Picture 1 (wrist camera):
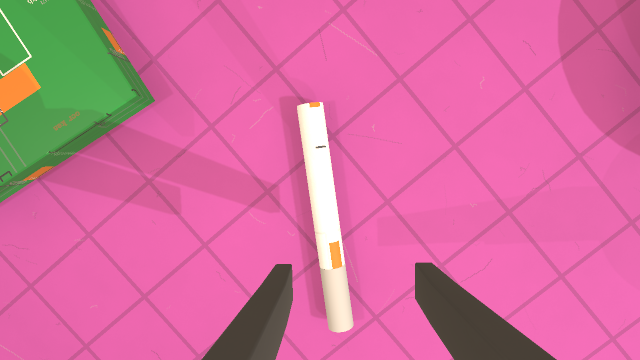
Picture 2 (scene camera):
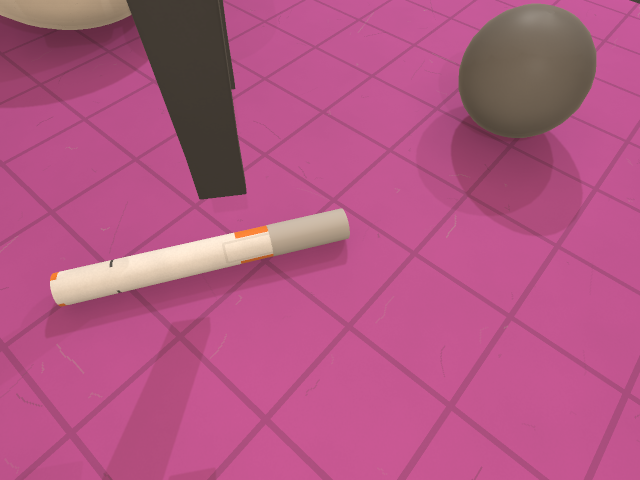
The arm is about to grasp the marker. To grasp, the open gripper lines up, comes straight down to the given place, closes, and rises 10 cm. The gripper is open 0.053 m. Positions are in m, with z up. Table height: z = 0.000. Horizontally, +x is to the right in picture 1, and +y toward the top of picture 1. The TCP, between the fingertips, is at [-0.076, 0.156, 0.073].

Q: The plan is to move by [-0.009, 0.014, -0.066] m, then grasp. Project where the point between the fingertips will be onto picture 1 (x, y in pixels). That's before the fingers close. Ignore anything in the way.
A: [331, 220]

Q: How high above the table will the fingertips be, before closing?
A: 0.007 m

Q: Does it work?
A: Yes.
